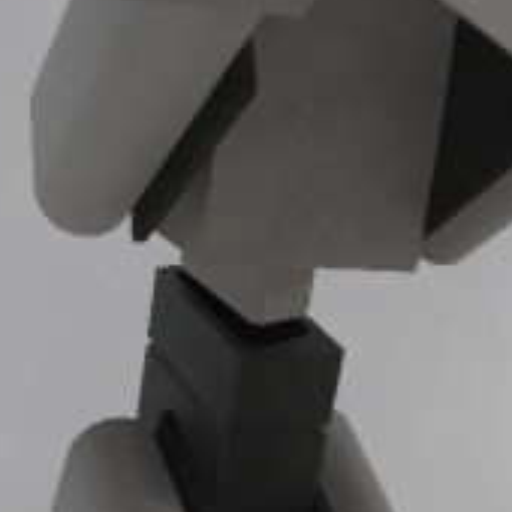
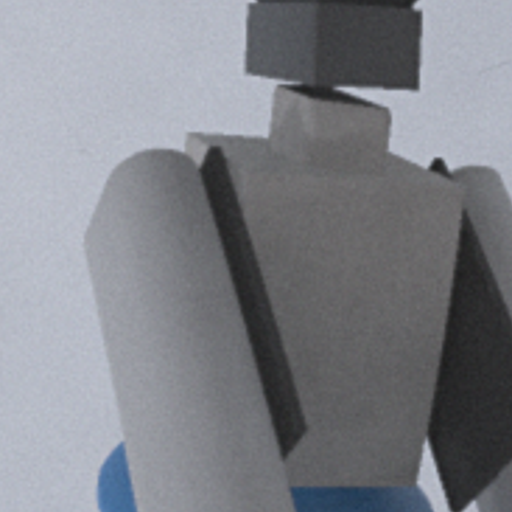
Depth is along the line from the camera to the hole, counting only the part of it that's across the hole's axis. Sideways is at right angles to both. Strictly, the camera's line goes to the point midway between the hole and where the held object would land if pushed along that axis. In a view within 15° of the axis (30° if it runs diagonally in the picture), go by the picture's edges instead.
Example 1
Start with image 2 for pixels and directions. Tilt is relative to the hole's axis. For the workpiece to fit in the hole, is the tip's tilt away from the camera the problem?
No
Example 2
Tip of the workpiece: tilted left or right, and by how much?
Right by 3°
